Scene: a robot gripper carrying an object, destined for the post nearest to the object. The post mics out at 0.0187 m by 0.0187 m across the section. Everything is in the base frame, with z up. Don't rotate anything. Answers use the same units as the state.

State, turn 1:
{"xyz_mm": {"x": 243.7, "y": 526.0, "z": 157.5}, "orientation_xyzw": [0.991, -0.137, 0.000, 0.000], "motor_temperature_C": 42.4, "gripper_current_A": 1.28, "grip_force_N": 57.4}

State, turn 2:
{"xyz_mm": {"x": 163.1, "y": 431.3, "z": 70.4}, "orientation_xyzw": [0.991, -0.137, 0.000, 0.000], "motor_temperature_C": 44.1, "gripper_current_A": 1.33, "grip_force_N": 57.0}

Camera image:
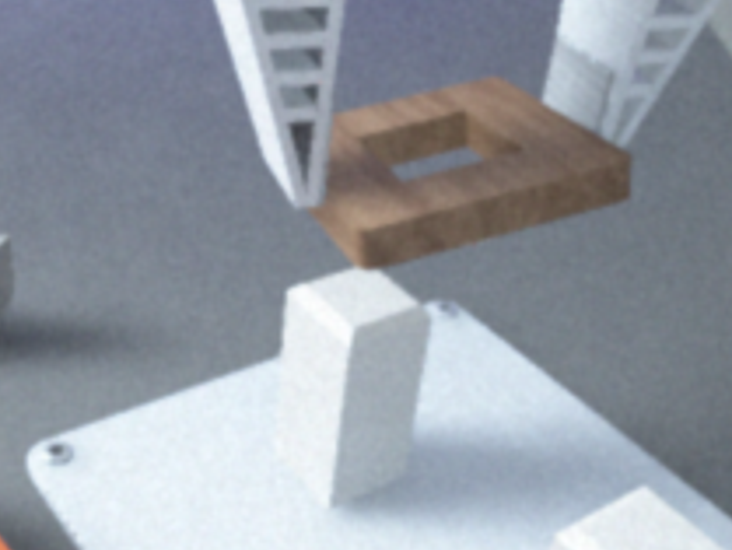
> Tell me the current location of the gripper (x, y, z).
{"x": 163.1, "y": 431.3, "z": 70.4}

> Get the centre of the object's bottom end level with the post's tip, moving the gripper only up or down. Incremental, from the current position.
{"x": 0.0, "y": 0.0, "z": -21.4}
